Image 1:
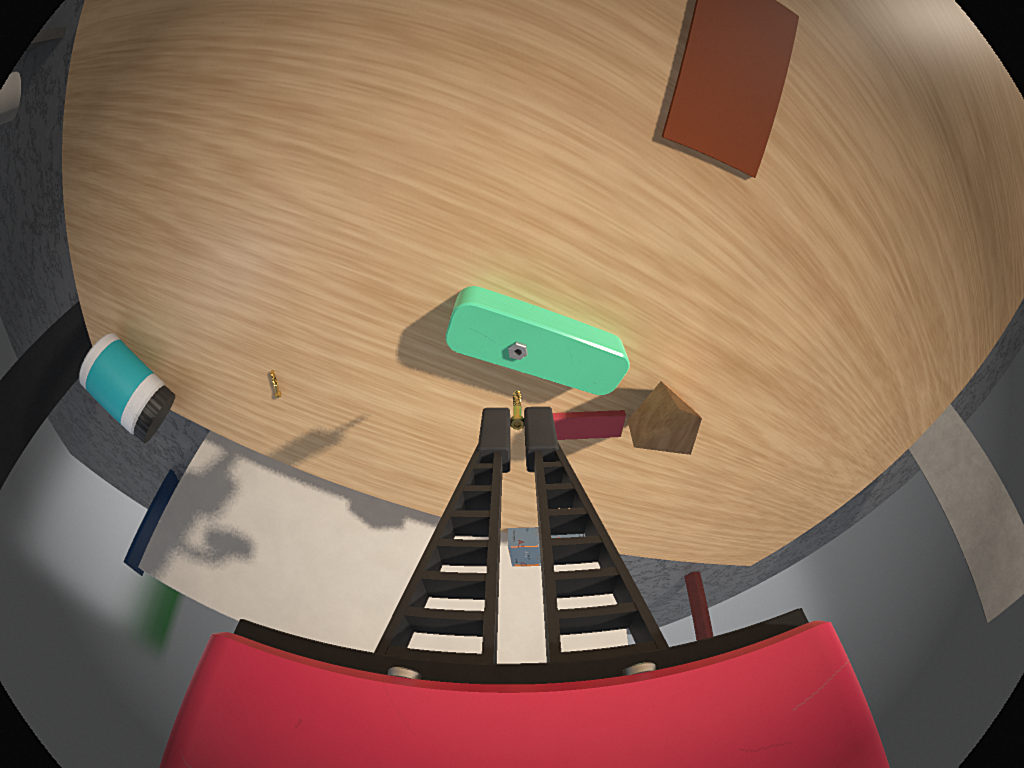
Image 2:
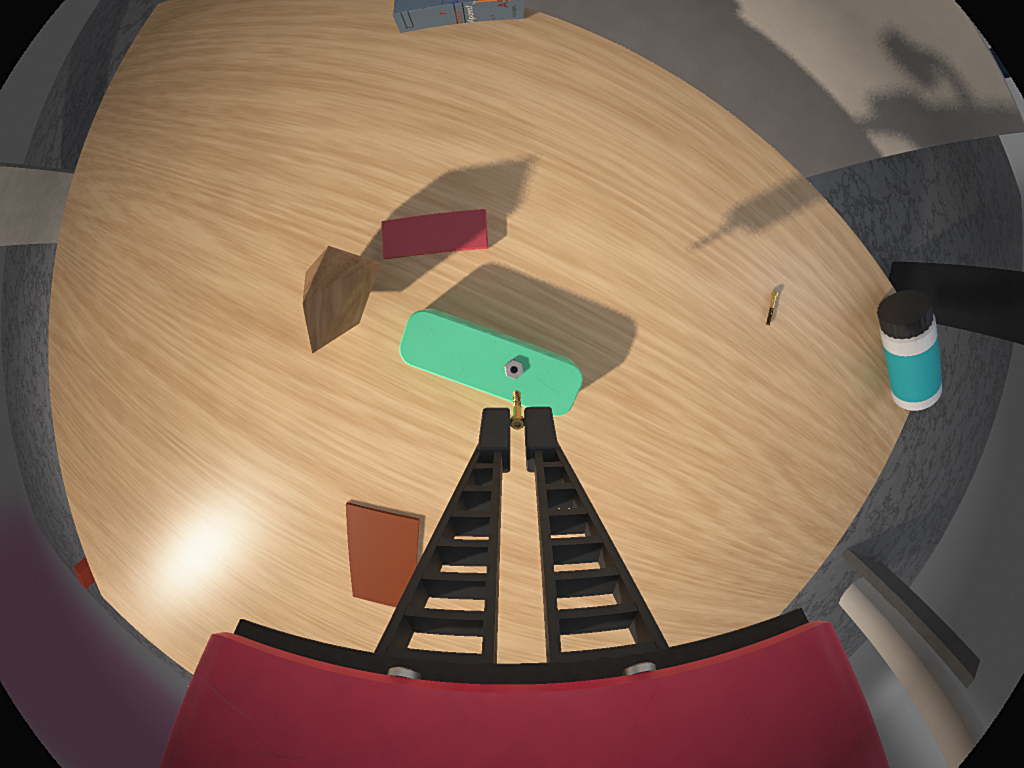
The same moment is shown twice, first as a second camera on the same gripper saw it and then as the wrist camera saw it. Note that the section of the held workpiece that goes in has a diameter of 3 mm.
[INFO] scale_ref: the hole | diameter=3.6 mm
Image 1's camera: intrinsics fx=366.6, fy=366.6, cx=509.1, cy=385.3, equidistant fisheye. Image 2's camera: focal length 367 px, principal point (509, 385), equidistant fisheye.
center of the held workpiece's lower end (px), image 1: (516, 393)
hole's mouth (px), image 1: (517, 352)
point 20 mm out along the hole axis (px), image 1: (517, 381)
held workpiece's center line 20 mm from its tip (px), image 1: (517, 423)
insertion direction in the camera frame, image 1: [0.02, -0.65, 0.76]
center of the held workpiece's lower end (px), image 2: (516, 393)
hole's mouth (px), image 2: (514, 369)
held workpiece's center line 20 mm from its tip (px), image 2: (517, 423)
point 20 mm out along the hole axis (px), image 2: (515, 380)
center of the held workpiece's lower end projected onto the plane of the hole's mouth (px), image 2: (514, 375)
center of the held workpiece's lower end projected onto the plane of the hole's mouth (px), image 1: (517, 347)

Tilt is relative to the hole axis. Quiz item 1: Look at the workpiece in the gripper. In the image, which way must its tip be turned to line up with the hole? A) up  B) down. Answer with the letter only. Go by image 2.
B

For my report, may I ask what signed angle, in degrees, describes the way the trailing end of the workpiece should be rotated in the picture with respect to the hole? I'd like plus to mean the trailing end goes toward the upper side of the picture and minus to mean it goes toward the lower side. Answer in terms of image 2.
+13°

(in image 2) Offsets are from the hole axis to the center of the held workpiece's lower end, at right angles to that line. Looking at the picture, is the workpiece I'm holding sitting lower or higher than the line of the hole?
lower

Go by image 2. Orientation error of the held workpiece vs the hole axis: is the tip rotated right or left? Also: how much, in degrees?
right, 1°

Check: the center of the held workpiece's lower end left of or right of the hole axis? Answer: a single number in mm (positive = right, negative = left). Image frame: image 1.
0

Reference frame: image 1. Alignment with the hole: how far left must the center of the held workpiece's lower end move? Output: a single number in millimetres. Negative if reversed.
0
